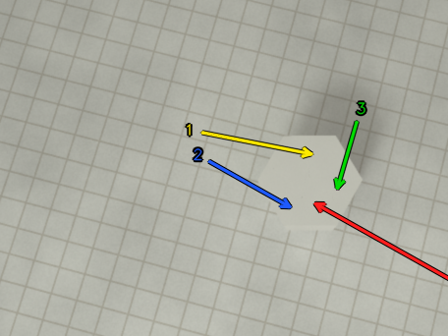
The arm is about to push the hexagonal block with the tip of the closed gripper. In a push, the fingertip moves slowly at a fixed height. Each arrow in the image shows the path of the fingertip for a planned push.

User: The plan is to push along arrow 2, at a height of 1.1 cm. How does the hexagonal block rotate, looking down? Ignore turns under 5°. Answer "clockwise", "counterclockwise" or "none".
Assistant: counterclockwise
